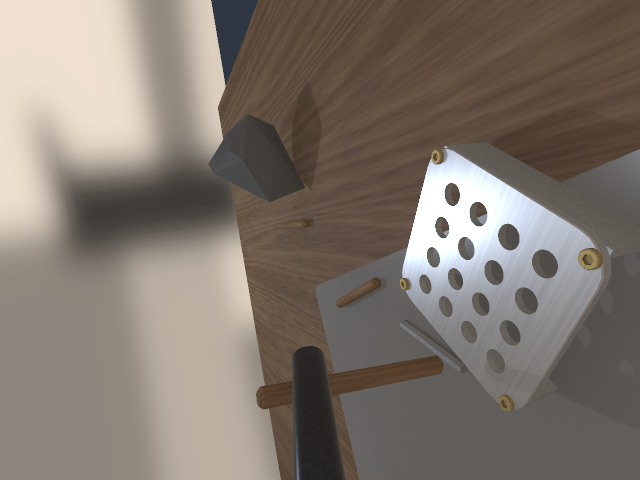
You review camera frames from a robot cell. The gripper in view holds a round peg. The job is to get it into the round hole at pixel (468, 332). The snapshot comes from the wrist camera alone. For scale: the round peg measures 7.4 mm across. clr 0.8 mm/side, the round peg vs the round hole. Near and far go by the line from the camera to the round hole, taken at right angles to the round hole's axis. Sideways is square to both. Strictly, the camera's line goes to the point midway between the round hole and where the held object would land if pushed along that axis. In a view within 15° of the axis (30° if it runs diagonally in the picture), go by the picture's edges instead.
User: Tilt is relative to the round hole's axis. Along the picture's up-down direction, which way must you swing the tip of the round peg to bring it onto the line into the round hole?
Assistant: Upward
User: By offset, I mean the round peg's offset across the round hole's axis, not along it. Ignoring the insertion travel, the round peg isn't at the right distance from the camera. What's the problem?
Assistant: It's too far from the camera.
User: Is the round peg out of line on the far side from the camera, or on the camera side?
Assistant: On the far side from the camera, 11 mm.
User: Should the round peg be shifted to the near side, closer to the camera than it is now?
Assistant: Yes
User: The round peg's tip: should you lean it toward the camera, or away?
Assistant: toward
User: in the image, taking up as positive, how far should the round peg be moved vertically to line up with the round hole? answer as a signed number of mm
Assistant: +8 mm
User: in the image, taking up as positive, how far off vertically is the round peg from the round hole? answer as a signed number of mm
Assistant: -8 mm
